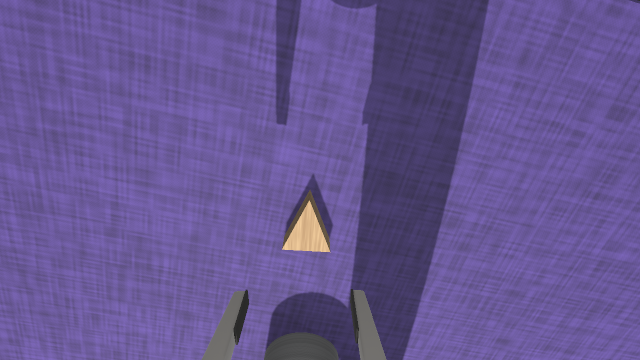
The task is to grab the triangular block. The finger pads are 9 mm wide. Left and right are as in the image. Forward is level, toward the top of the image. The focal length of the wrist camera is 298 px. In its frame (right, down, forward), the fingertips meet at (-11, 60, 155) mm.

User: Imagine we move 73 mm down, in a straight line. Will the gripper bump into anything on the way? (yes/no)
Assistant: no

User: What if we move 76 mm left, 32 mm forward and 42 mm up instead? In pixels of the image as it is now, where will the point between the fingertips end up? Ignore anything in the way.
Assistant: (69, 317)

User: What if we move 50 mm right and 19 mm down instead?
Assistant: (388, 271)

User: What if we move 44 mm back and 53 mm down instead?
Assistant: (305, 289)
